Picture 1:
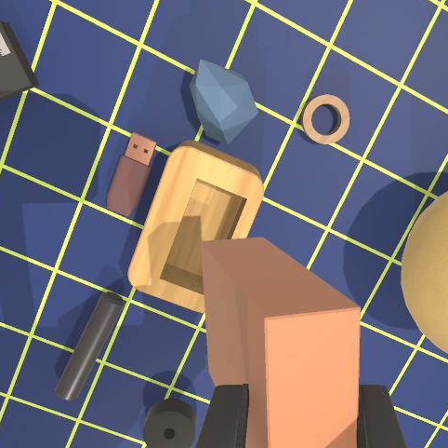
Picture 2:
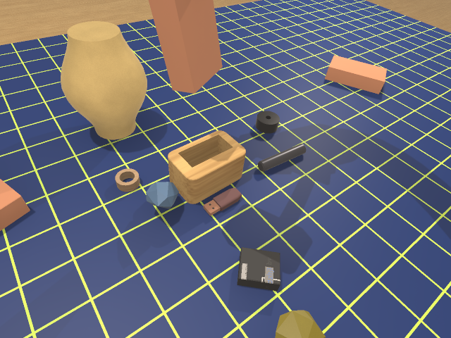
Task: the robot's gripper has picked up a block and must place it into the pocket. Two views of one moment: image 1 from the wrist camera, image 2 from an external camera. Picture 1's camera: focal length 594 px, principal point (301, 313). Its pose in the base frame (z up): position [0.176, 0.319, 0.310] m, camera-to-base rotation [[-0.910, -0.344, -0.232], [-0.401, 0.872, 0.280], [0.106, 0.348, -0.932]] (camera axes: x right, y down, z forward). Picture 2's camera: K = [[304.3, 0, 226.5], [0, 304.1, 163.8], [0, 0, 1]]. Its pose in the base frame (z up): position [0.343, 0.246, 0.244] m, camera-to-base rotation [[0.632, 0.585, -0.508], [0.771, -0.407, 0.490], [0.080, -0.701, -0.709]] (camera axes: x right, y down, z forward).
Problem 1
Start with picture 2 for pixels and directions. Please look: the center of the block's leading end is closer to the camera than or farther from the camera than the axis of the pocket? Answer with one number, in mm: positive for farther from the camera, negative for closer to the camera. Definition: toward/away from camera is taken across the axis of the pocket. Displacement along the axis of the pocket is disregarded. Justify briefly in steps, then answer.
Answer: Picture 2: leading end at (198, 78), pocket at (206, 150)
Picture 1: leading end at (234, 305), pocket at (202, 239)
Let g be the gap along the axis, d the offset away from picture 2's camera, and s the offset to the right in picture 2
s ≈ -8.9 mm
In picture 2 it looks 61.4 mm out along the axis: 0.73 g + 0.68 d + 0.01 s = 61.4
In picture 1 it looks 16.0 mm across the axis (right is positive): 0.69 d - 0.72 s = 16.0
Solving: g = 71.3 mm, d = 13.9 mm
Answer: 13.9
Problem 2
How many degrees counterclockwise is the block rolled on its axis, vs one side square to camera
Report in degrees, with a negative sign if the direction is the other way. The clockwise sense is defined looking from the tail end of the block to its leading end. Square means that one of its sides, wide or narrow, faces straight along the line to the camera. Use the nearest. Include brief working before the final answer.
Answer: Across its leading end, its midline runs from (188, 77) to (209, 79)
Square to the camera, that would run from (186, 80) to (210, 76)
So it's rolled about 36° clockwise
Answer: -36
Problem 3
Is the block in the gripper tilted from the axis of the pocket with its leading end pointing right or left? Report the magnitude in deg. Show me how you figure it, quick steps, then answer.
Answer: Leading end at (198, 78)
50 mm back along its center line: (186, 17)
If it were straight, that would be at (199, 18)
The difference has a component of 13.3 px left
At about 1.34 px/mm, that's 13.3 / 1.34 = 9.9 mm
Its tail end leans asin(9.9 / 50) = 11° that way, so its leading end points right
Answer: right, 11°
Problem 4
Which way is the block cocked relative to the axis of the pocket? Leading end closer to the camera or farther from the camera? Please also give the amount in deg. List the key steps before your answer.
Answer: If it were straight, the block would be seen about 60° from end-on
It's seen about 65° from end-on
Its tail end leans 65 - 60 = 5° farther from the camera, so its leading end points closer to the camera
Answer: closer, 5°
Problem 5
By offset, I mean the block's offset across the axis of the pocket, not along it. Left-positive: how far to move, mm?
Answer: -8.9 mm
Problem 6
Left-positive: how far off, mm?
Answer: 8.9 mm
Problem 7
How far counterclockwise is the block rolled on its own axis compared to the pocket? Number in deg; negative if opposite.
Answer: 24
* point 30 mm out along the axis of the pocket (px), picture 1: (199, 256)
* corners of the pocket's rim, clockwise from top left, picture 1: (197, 178), (247, 199), (207, 296), (159, 278)
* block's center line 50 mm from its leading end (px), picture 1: (271, 355)
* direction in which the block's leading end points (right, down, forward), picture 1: [-0.31, -0.30, 0.90]
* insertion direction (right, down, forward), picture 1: [-0.11, -0.35, 0.93]
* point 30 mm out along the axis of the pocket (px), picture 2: (207, 126)
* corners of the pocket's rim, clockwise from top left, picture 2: (178, 153), (218, 134), (233, 147), (192, 167)
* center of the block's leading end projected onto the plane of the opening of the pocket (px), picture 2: (197, 140)
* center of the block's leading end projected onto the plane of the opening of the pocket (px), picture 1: (234, 254)
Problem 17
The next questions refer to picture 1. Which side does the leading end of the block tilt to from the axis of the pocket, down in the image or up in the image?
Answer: down
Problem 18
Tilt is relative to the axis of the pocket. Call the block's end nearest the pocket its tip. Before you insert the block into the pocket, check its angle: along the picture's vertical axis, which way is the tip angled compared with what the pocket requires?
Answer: Down
